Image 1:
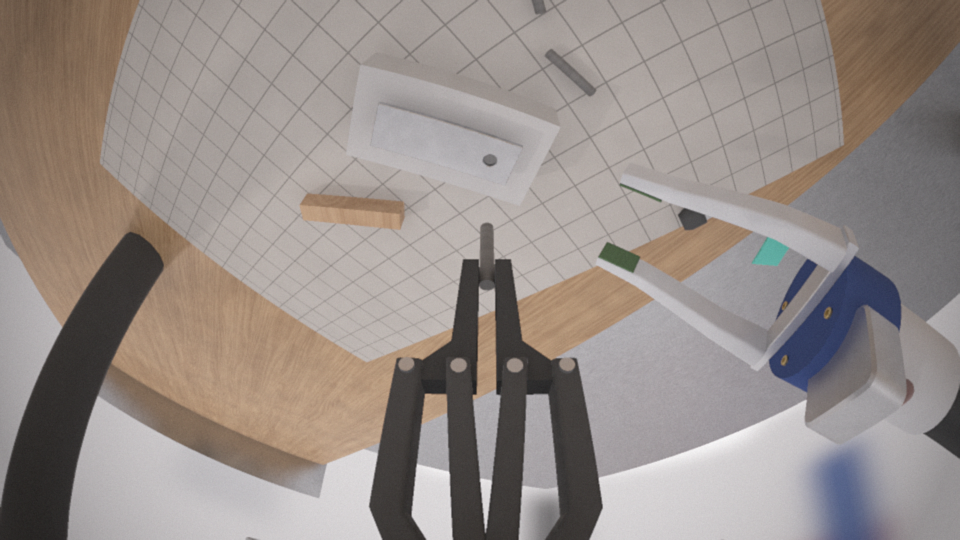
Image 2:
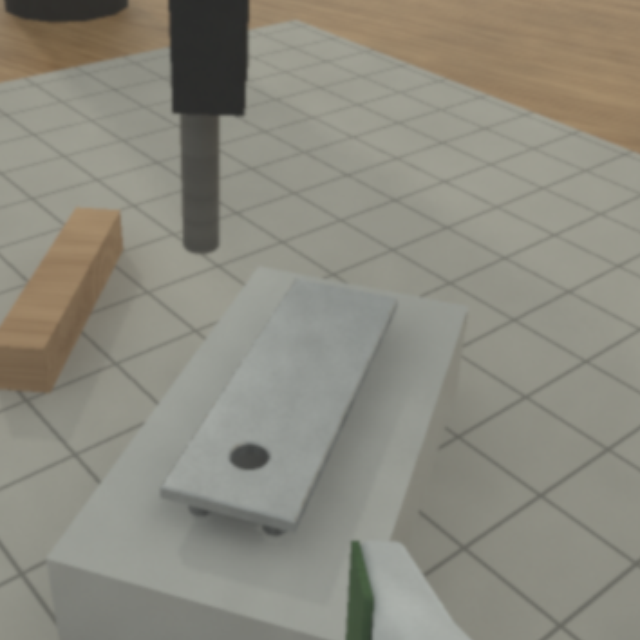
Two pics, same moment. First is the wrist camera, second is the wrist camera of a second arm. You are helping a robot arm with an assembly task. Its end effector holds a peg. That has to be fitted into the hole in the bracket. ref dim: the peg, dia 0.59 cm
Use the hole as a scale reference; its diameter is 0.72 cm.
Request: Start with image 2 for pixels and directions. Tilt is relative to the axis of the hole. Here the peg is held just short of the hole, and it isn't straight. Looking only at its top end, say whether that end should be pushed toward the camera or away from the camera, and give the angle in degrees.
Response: Away from the camera, 3°

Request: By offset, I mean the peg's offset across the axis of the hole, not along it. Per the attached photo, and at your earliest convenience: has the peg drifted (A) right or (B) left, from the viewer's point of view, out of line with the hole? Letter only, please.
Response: B

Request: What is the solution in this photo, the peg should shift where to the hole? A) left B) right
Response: B

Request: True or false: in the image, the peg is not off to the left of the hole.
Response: False
